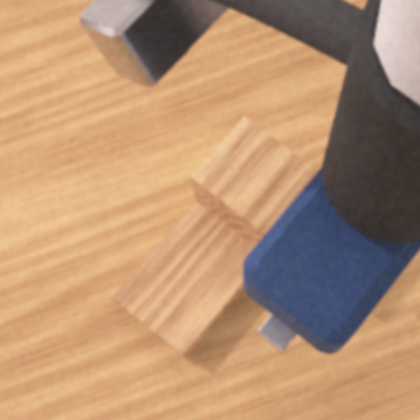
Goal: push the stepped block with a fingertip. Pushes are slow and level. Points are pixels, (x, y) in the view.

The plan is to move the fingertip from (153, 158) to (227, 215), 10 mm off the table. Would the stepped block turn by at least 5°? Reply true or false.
false
